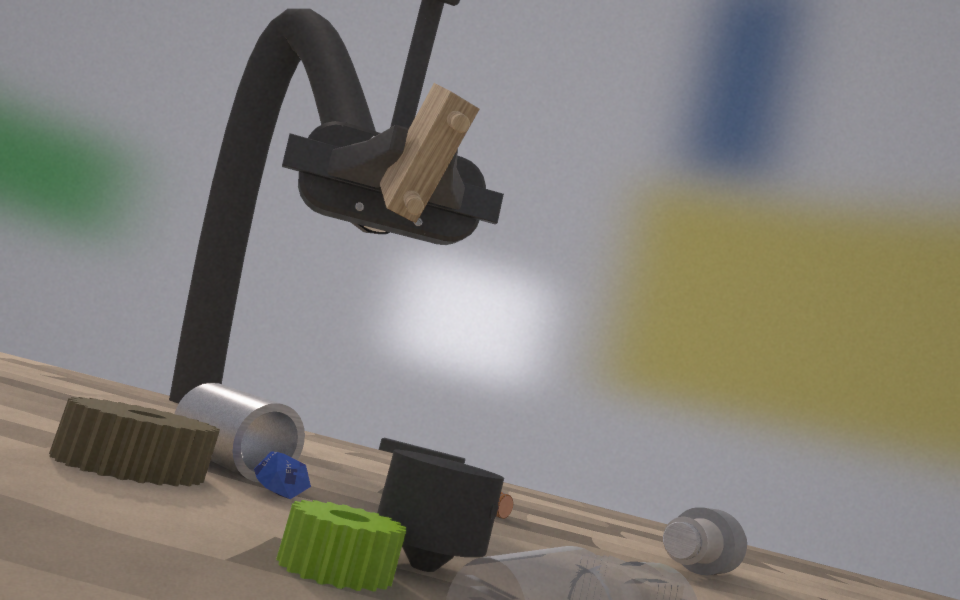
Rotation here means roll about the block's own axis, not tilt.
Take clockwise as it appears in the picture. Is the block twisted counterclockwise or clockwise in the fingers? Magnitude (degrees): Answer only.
13° clockwise
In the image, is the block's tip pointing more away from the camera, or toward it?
Toward
